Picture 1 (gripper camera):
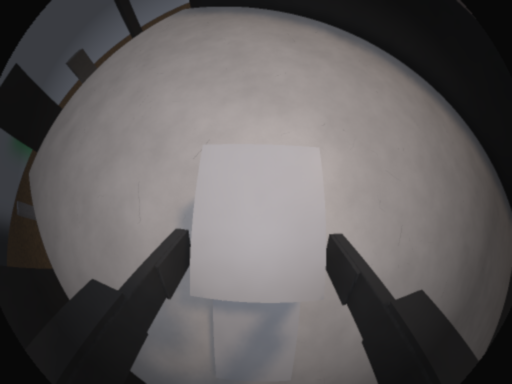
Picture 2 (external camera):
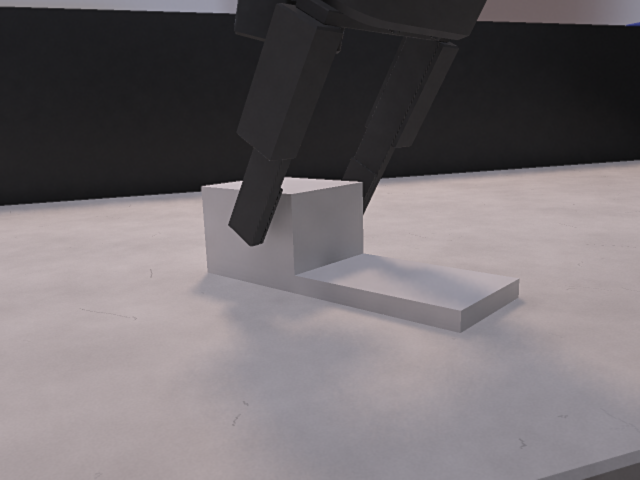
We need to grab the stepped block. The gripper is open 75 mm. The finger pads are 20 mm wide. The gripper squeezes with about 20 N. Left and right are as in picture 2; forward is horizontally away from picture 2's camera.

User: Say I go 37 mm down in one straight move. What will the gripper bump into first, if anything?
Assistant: The table
